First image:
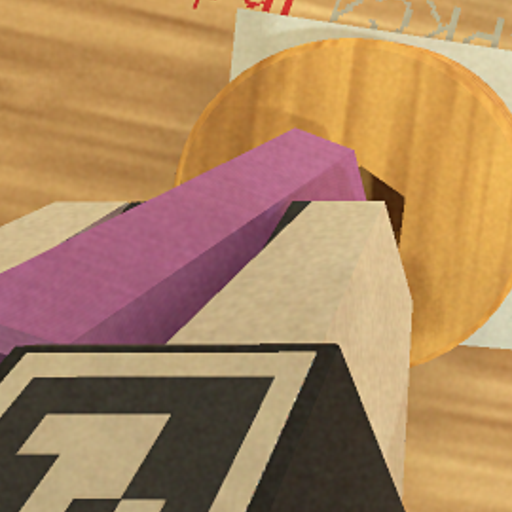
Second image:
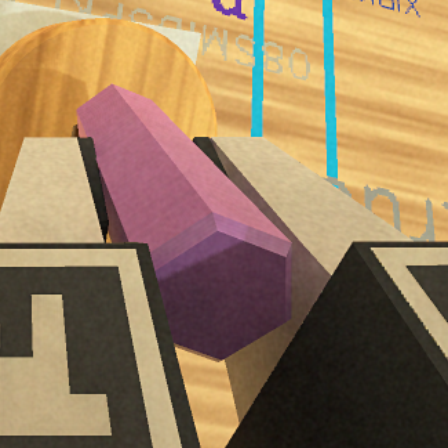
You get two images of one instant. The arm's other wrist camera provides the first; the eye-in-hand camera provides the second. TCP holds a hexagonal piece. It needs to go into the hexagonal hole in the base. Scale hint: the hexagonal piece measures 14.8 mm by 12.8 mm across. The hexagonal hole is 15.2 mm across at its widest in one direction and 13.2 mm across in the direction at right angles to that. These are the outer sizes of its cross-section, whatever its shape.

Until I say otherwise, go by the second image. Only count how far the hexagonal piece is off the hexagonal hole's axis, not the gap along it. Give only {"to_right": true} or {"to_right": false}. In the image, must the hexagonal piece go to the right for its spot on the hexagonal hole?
{"to_right": true}
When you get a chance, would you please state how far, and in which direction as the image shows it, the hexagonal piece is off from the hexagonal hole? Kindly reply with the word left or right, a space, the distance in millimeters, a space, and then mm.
left 1.6 mm
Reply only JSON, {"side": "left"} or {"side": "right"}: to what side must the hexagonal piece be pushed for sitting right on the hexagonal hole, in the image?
{"side": "right"}
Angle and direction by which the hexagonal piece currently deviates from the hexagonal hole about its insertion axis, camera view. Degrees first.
17° counterclockwise
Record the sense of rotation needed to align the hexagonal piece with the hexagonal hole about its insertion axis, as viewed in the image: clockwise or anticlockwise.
clockwise
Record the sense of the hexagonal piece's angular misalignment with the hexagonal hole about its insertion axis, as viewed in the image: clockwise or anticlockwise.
anticlockwise
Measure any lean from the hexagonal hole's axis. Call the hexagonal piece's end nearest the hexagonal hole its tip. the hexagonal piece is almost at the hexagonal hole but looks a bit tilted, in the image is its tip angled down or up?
its tip is angled up.
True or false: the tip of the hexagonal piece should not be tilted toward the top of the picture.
True
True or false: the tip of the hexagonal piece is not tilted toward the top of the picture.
False
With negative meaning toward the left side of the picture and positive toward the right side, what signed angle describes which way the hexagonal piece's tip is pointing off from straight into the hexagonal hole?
+8°
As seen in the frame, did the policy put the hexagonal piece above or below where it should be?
Above
